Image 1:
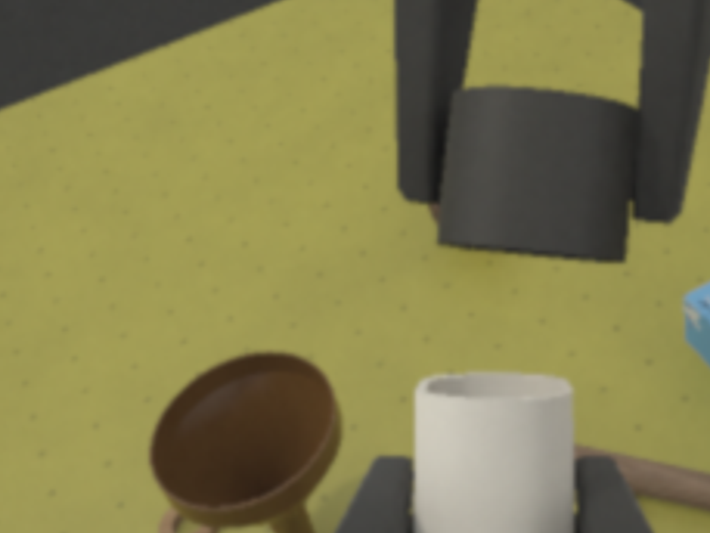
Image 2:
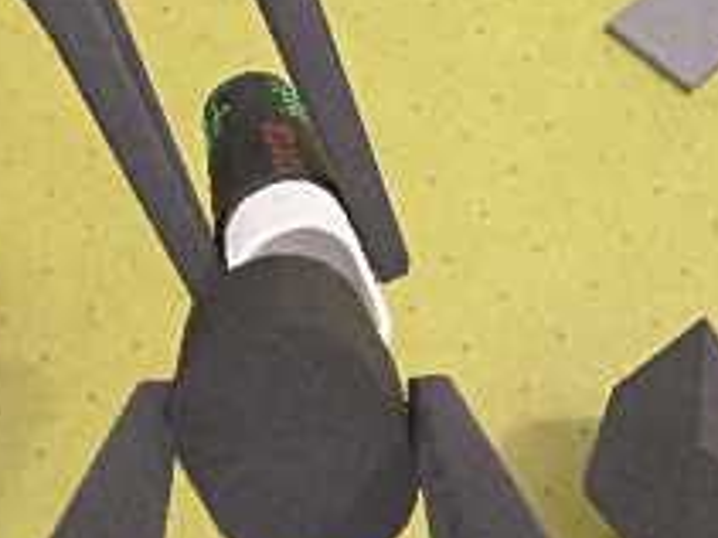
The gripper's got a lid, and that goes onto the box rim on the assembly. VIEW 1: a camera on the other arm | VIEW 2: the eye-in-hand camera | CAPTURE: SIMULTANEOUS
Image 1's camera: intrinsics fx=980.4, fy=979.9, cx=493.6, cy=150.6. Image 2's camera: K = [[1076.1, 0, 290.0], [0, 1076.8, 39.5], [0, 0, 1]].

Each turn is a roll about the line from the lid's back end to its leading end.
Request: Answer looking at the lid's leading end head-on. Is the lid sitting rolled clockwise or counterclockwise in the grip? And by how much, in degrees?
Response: Clockwise, 26°

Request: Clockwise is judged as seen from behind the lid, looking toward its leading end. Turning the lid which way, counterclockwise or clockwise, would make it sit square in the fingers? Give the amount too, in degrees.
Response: Clockwise, 26°

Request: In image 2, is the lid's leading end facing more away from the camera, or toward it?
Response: Away
